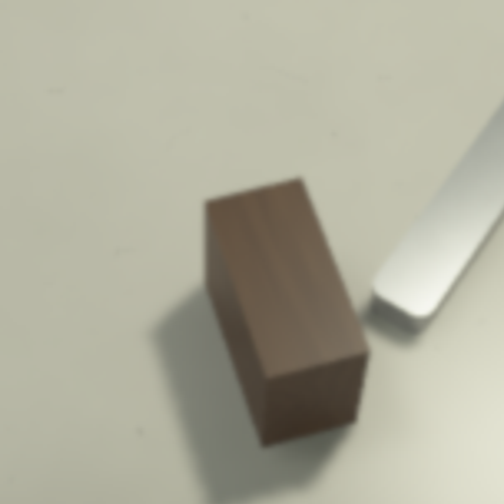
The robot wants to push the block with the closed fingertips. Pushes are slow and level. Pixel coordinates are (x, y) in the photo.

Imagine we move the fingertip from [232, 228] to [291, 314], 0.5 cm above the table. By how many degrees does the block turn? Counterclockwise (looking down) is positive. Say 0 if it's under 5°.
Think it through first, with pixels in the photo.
In the photo, it goes mostly down.
The center of mass is at [281, 313]. Projected to the push's height, it's at [278, 344].
The push's line passes right of the center of mass.
Pushing down, right of the center of mass, turns it clockwise.
Answer: -14
